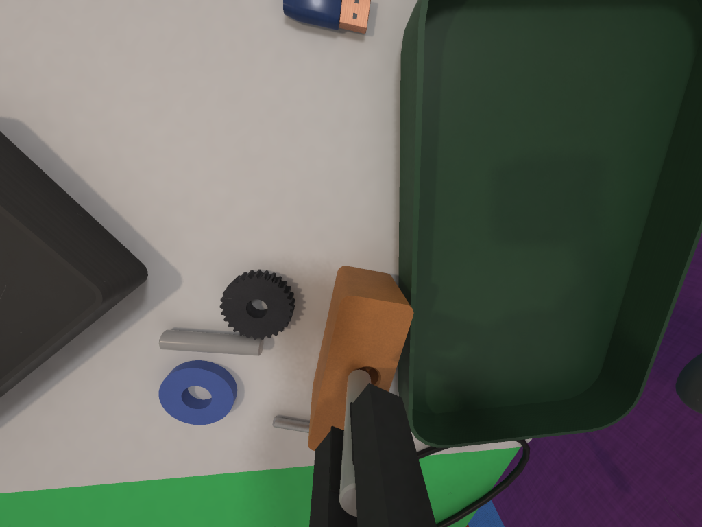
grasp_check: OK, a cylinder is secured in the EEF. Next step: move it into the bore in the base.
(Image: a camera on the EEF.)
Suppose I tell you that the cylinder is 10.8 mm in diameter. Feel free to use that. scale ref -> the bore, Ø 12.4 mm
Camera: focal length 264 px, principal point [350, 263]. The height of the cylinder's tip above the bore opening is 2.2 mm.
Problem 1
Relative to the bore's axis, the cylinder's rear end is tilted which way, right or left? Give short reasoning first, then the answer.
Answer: Tip at [359, 379]
10 mm back along its center line: [359, 393]
If it were straight, that would be at [361, 396]
The difference has a component of 2.0 px left
At about 2.33 px/mm, that's 2.0 / 2.33 = 0.9 mm
Its rear end leans asin(0.9 / 10) = 5° that way, so its tip points right
Answer: Left
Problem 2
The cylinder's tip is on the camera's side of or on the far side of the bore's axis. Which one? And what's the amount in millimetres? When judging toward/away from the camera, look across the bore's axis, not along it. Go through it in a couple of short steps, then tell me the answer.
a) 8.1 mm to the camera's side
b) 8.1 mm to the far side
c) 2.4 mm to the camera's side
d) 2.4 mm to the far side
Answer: Tip at [359, 379], bore at [366, 379]
Gap along the axis ≈ 2.2 mm
Pushed straight in, it lands at [358, 376]
Its miss has a component of 4.1 px towards the camera
Scale that way ≈ 1.71 px/mm
Offset = 4.1 / 1.71 = 2.4 mm
Answer: c
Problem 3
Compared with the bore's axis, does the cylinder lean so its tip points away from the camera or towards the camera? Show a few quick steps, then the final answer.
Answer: Tip at [359, 379]
10 mm back along its center line: [359, 393]
If it were straight, that would be at [361, 396]
The difference has a component of 2.8 px towards the camera
At about 1.85 px/mm, that's 2.8 / 1.85 = 1.5 mm
Its rear end leans asin(1.5 / 10) = 9° that way, so its tip points away from the camera
Answer: Away
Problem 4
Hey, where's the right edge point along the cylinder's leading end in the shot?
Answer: [369, 378]
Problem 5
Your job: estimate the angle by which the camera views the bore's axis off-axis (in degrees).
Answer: 42°
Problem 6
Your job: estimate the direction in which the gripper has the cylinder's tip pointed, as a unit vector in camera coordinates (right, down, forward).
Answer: [0.03, -0.17, 0.98]
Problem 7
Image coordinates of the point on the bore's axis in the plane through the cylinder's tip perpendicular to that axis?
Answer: [366, 382]
